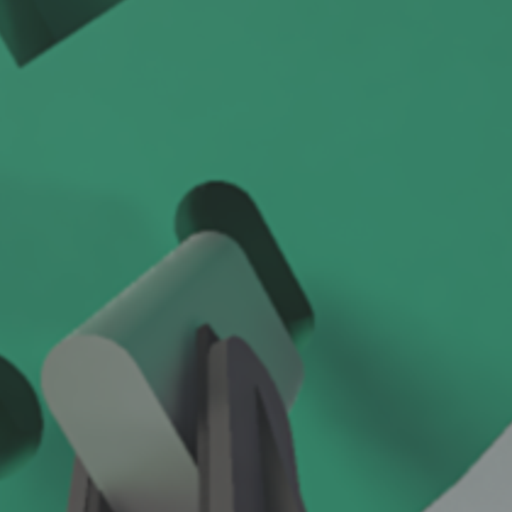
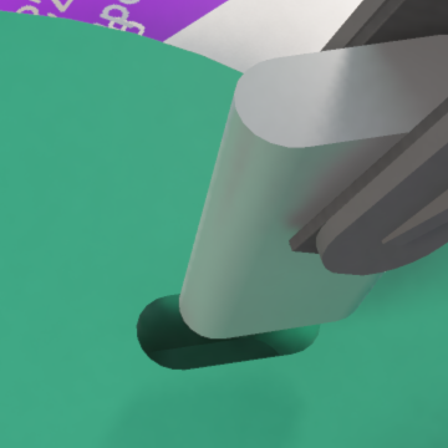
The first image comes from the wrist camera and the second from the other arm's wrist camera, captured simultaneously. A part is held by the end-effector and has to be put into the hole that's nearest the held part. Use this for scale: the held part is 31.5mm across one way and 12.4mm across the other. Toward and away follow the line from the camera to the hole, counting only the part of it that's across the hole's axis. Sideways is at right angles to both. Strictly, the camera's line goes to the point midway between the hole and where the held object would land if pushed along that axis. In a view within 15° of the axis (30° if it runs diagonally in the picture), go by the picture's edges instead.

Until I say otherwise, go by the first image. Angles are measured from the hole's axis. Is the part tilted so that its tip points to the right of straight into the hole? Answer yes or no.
yes
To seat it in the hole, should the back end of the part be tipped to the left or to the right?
right
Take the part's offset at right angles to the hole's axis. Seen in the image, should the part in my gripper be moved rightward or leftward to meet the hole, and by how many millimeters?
Leftward, 3.4 mm
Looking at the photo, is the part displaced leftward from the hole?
No
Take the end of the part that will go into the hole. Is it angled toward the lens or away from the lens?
Toward the lens
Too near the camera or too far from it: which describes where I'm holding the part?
Too far from it.
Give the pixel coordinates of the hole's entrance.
(244, 273)
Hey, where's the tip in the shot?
(239, 320)
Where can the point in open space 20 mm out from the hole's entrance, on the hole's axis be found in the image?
(224, 304)
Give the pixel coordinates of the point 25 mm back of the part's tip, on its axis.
(200, 370)
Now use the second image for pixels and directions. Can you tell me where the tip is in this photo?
(270, 296)
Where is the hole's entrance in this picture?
(228, 324)
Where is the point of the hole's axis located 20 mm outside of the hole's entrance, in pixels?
(249, 271)
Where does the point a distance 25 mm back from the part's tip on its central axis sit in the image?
(306, 224)
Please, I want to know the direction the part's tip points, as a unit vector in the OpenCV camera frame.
[0.03, 0.45, 0.89]
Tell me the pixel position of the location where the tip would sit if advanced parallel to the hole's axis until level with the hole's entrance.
(255, 327)
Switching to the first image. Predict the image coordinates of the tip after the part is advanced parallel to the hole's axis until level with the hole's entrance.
(250, 300)
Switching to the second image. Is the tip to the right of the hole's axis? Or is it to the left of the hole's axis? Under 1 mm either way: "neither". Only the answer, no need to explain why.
Right
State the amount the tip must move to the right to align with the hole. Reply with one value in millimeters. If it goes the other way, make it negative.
-4.7
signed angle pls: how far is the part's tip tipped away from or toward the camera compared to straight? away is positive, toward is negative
+3°
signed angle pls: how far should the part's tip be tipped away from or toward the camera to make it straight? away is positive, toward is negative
-3°
